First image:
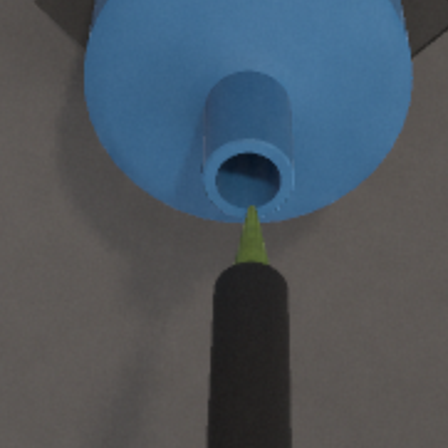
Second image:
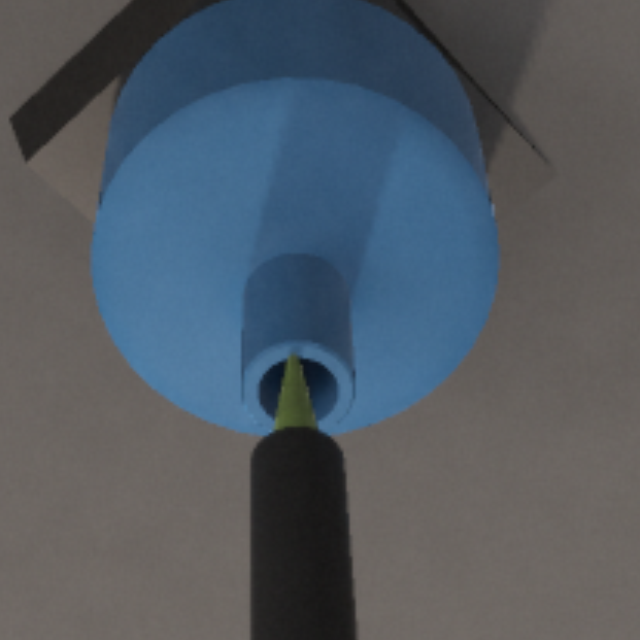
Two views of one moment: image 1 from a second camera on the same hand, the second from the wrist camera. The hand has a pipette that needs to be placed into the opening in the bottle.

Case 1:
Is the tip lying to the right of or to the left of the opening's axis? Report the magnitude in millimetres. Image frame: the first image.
0.5 mm right
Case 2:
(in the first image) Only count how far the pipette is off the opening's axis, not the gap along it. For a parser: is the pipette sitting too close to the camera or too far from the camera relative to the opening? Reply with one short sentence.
It is too far from the camera.
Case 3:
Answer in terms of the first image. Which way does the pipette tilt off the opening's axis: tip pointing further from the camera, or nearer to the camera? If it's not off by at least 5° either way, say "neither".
neither
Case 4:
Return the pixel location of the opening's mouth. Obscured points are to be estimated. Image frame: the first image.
x=248, y=180
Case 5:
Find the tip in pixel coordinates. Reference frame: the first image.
x=252, y=209
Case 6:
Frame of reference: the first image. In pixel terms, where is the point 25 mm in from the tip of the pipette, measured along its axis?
x=250, y=311
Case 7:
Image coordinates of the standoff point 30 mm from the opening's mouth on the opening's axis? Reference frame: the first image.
x=248, y=305
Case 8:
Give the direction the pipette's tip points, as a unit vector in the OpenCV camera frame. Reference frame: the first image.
[0.02, -0.59, 0.80]
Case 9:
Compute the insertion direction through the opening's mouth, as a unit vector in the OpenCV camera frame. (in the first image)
[0.01, -0.60, 0.80]
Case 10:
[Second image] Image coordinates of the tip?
x=293, y=358
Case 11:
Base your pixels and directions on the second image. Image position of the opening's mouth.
x=298, y=392
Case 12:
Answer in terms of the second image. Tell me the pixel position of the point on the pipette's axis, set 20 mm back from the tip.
x=297, y=461
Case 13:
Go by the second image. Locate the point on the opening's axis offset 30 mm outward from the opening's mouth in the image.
x=301, y=552
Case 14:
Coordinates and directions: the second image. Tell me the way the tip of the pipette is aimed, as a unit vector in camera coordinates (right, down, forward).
[-0.02, -0.62, 0.79]
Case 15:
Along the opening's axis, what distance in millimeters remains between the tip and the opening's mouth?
0.2 mm
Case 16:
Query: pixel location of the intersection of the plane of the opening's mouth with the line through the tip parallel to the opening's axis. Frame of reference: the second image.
x=293, y=357
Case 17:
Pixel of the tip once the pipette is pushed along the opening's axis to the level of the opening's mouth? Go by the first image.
x=252, y=208
